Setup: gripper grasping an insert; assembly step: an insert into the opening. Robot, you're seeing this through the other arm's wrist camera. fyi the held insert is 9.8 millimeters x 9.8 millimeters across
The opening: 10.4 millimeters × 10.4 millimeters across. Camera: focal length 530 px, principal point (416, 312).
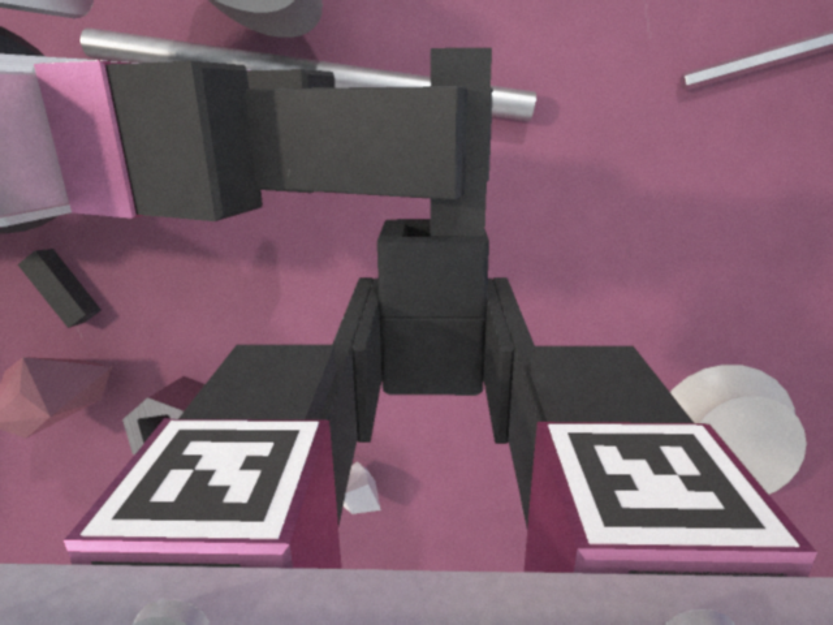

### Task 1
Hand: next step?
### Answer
Shift the insert 4 mm left and 1 mm away from the camera. Then push it straight in.

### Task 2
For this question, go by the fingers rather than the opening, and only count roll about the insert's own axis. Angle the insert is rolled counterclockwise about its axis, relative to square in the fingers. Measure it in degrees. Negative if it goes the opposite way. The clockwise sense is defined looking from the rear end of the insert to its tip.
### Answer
21

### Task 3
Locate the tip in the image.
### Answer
(456, 230)

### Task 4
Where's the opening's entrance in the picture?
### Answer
(433, 229)

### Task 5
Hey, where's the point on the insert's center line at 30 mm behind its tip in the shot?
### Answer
(459, 54)

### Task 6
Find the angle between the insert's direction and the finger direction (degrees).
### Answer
90 deg

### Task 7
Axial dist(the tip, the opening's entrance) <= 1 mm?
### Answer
yes

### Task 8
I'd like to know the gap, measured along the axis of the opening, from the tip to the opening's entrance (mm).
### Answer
0 mm

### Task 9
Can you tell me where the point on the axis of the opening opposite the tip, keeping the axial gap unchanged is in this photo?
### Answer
(433, 229)

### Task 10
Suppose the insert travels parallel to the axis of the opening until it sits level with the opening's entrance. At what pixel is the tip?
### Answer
(456, 231)

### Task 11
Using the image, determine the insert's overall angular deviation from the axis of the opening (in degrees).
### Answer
0 deg
